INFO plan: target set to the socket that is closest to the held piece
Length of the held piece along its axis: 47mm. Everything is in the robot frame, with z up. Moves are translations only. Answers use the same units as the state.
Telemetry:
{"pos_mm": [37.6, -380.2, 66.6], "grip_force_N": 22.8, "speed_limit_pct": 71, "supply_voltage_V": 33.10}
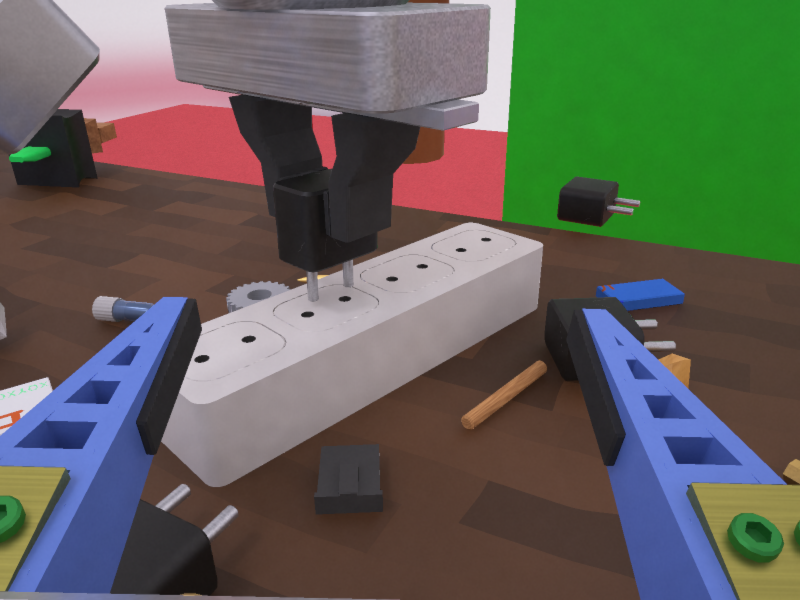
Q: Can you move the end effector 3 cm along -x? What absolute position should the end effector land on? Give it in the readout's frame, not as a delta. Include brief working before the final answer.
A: Now at [37.6, -380.2, 66.6]
Move by [-30.0, 0.0, 0.0]
x: 37.6 - 30.0 = 7.6
y: -380.2 + 0.0 = -380.2
z: 66.6 + 0.0 = 66.6
=> [7.6, -380.2, 66.6]

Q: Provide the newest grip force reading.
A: 22.8 N

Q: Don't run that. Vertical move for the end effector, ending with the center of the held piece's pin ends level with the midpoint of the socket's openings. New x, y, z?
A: [37.6, -380.2, 64.5]
